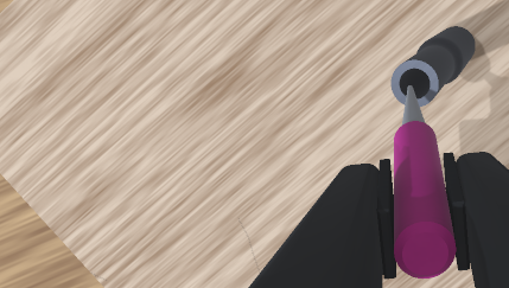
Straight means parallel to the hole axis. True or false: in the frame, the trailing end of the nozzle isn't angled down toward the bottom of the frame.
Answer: False
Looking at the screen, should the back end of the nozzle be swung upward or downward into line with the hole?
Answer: upward
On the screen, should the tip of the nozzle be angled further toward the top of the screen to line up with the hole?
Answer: No
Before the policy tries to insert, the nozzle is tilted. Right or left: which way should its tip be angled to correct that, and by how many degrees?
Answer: Right, 10 degrees
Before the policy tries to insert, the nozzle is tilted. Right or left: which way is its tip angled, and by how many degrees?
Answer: Left, 10 degrees
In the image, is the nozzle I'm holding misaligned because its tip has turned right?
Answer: No
